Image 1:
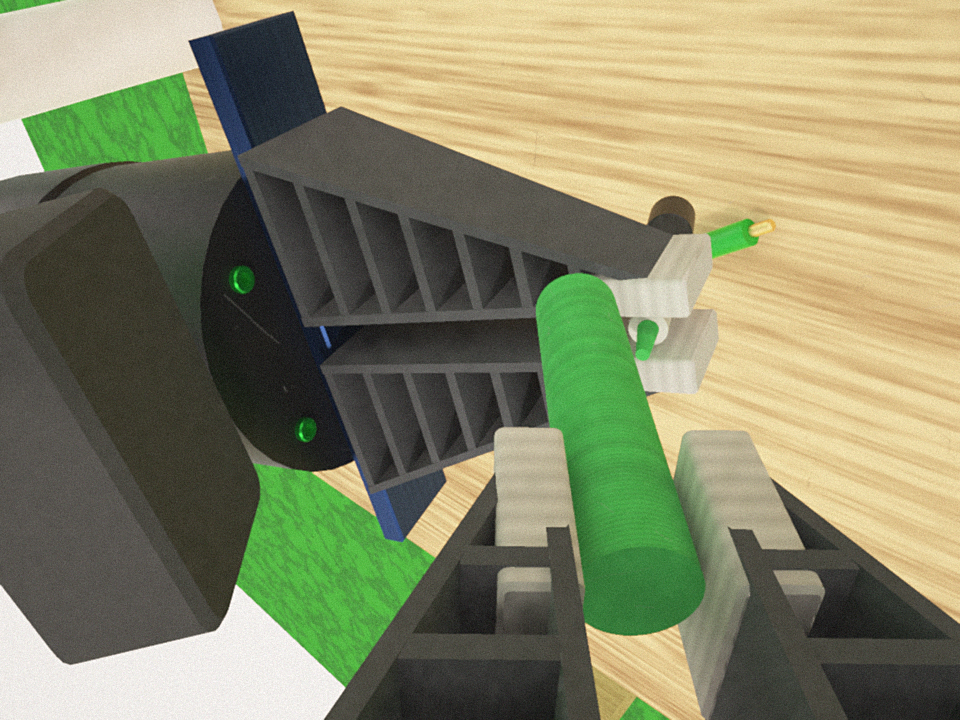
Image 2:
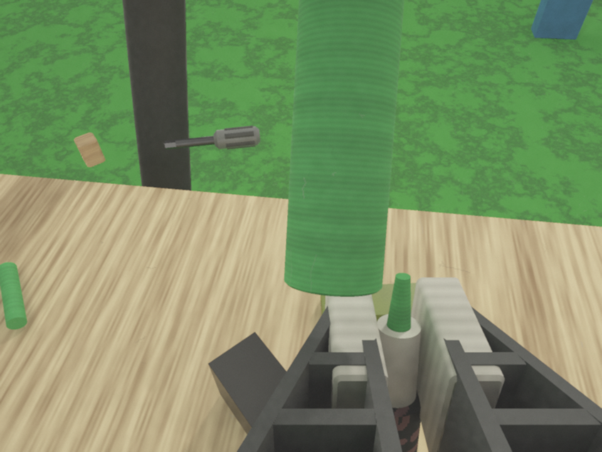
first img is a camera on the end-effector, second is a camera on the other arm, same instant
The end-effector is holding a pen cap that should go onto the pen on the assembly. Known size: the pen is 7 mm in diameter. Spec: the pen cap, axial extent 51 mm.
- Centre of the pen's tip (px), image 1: (642, 355)
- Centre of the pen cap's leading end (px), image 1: (575, 308)
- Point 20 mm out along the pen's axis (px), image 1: (625, 434)
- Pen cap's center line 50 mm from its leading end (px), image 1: (634, 580)
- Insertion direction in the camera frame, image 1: [0.29, -0.52, 0.80]
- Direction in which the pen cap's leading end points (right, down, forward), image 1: [0.00, -0.54, 0.84]
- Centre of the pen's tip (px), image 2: (403, 276)
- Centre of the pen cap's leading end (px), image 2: (332, 284)
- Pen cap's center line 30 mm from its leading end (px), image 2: (349, 24)
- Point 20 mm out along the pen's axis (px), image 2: (415, 130)
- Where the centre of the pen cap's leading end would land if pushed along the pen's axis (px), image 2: (332, 308)
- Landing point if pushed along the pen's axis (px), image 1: (579, 298)
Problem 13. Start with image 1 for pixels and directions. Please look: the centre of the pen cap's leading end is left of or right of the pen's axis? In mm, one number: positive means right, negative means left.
-11.4
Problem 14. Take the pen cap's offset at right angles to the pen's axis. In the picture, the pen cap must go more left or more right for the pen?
More right
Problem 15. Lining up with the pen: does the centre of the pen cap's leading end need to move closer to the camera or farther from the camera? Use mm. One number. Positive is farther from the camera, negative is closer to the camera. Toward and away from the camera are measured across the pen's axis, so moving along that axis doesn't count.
6.5
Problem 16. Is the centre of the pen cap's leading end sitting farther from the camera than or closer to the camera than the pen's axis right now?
Closer
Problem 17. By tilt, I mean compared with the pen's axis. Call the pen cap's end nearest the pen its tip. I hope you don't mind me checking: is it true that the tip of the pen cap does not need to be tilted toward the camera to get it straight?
No
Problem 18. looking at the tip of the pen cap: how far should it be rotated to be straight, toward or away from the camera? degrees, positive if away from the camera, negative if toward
-3°
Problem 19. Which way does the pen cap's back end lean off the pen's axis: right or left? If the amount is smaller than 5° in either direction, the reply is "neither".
Right
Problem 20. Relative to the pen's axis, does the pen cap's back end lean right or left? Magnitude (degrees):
Right, 16°
